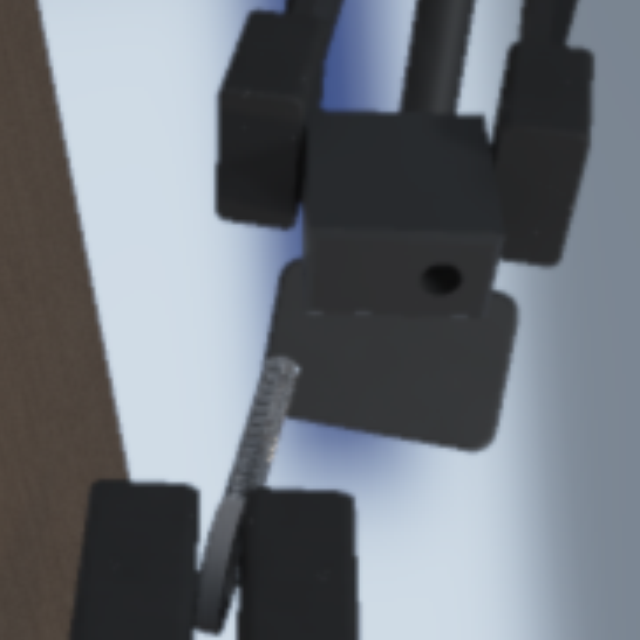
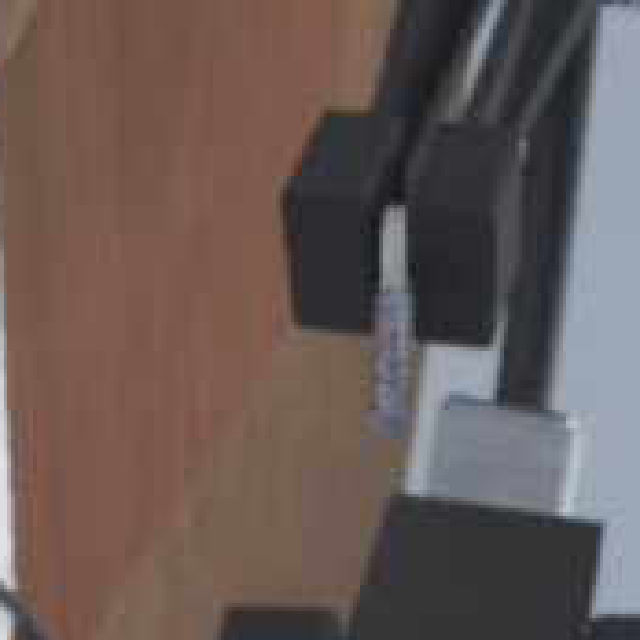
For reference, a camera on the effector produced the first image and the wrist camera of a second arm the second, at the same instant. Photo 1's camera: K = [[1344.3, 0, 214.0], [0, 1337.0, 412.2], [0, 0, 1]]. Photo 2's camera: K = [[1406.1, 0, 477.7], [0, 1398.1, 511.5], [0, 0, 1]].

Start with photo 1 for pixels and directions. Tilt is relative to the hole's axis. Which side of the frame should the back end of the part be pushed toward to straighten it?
Right

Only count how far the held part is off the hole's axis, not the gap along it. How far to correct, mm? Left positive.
-18.1 mm

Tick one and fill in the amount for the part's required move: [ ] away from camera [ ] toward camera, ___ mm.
Toward camera, 4.5 mm
